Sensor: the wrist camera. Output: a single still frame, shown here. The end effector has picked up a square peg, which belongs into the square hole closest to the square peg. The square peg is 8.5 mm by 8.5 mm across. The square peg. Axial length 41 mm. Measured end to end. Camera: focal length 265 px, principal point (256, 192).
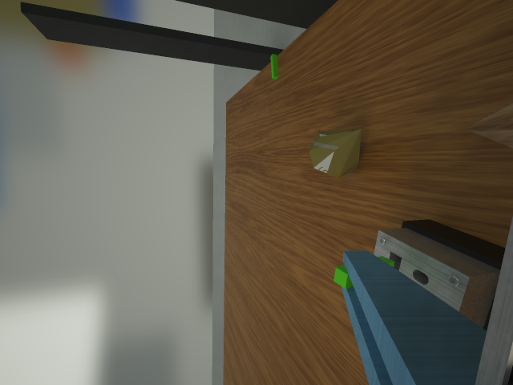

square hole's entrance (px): (394, 261)
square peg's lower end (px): (387, 265)
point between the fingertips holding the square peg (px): (352, 267)
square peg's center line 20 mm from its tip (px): (366, 270)
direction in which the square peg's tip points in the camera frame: [0.87, -0.03, 0.50]
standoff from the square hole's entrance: 7.2 mm
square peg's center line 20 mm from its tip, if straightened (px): (361, 268)
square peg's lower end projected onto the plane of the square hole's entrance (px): (396, 263)
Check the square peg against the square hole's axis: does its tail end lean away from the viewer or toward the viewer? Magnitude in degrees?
toward, 9°
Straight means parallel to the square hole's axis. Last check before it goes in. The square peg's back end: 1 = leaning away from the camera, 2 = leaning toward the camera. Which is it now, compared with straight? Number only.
2
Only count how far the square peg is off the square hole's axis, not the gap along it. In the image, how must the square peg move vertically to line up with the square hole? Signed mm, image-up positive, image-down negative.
+1.8 mm
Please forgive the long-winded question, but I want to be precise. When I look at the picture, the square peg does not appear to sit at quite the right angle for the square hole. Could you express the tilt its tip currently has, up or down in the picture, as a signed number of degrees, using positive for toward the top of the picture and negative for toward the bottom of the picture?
+5°
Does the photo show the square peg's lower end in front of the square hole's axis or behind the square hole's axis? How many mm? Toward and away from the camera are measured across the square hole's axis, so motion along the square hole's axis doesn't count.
in front, 0.9 mm
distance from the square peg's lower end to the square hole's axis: 2.0 mm
